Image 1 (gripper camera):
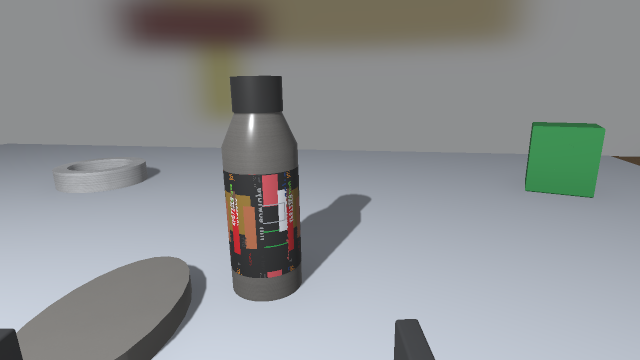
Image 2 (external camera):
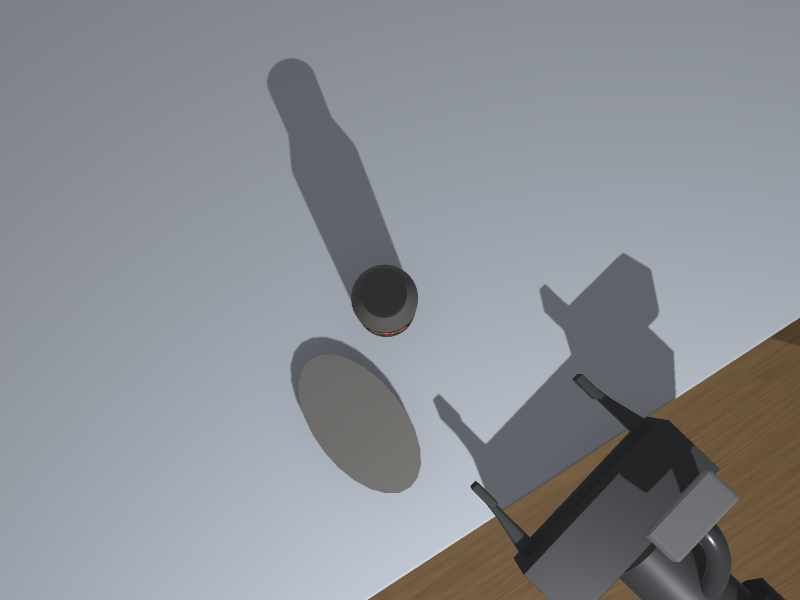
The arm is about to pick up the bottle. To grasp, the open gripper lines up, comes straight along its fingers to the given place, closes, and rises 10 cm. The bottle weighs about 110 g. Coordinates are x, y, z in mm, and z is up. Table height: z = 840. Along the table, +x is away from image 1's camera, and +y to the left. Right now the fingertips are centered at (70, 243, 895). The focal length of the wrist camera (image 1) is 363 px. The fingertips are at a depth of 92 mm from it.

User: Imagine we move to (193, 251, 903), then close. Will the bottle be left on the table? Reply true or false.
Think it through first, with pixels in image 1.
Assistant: Open fingertips: (174, 189) and (337, 185)
Their height above the table: 63 mm
Way in: clear.
The fingers overlap it by 18 mm from their tips.
Width at the pads: 41 mm
Once gripped, the pads press on it about 10° from head-on.
Weight: about 110 g
Center of mass: (263, 199)
The pads can hold that.
Answer: false
